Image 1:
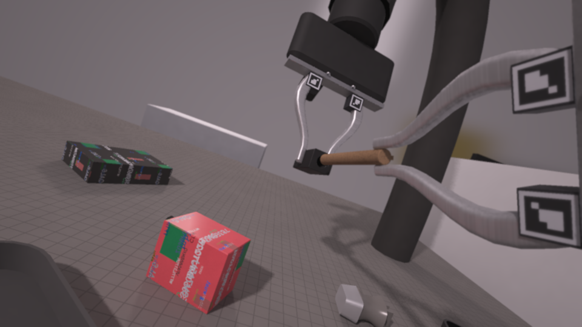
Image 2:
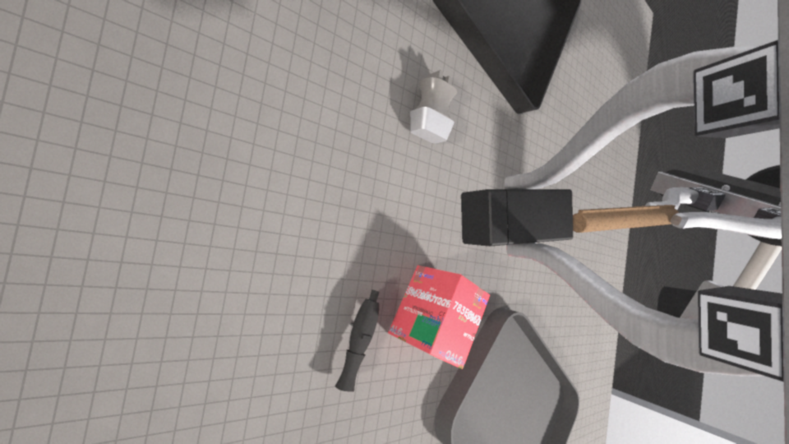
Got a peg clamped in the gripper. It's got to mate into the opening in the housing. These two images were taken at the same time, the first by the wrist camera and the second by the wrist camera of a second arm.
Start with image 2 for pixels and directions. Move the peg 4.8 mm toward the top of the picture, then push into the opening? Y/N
No. Roll the peg 15.4° clockwise, as seen from its back end. Then make that move, and slide it straight in.
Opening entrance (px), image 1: (322, 162)
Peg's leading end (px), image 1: (325, 159)
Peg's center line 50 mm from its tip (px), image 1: (354, 158)
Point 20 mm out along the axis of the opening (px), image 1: (331, 161)
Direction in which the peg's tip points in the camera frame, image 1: [-0.32, 0.01, 0.95]
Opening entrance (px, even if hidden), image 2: (555, 214)
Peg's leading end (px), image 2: (577, 223)
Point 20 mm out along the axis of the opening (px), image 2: (582, 213)
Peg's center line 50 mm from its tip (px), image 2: (636, 218)
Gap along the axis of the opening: 16.1 mm
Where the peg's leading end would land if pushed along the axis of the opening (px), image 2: (555, 224)
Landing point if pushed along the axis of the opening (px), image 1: (318, 160)
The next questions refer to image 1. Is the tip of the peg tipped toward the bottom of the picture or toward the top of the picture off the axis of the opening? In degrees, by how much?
Up, 0.4°
